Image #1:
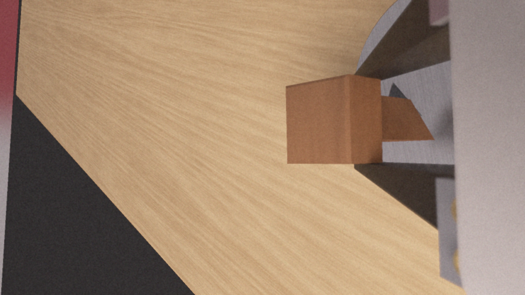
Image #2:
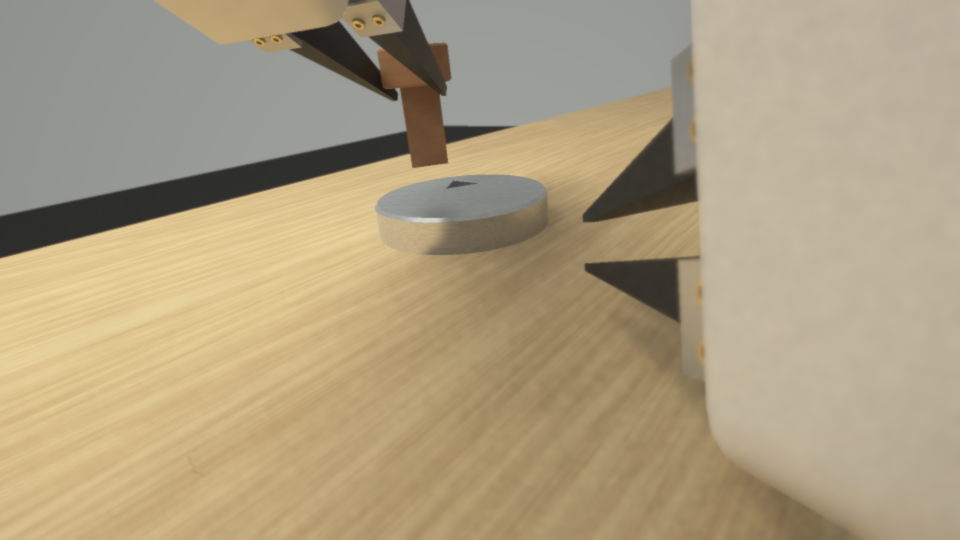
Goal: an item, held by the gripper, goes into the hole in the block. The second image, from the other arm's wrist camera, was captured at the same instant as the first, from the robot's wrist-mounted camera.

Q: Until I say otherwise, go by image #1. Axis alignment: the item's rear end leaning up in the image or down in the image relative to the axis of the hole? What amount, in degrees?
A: 0 deg
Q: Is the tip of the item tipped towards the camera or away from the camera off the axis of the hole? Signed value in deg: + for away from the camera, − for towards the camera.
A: 1
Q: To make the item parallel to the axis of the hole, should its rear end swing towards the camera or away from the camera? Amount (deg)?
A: away, 1 deg
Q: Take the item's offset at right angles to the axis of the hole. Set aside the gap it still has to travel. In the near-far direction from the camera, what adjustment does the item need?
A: Move it farther from the camera.
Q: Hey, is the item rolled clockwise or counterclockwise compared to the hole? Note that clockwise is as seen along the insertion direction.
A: clockwise
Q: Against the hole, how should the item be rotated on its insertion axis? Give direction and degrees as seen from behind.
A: Anticlockwise 10°
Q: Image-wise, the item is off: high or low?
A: Low
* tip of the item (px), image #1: x=411, y=127
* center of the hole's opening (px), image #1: x=397, y=108
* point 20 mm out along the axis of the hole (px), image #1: x=370, y=105
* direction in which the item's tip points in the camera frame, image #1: [0.75, -0.01, 0.66]
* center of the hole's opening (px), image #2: x=459, y=183
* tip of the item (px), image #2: x=429, y=163
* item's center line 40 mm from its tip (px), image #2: x=418, y=83
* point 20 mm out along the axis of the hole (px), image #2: x=456, y=147
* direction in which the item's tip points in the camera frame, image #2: [0.10, 0.91, 0.41]
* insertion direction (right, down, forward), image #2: [0.08, 0.92, 0.39]
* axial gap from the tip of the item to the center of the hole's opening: 14.5 mm
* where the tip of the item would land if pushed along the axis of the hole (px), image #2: x=432, y=190
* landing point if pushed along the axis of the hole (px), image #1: x=430, y=128
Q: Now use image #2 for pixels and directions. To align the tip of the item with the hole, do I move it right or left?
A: right
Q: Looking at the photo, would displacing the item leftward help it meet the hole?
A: No
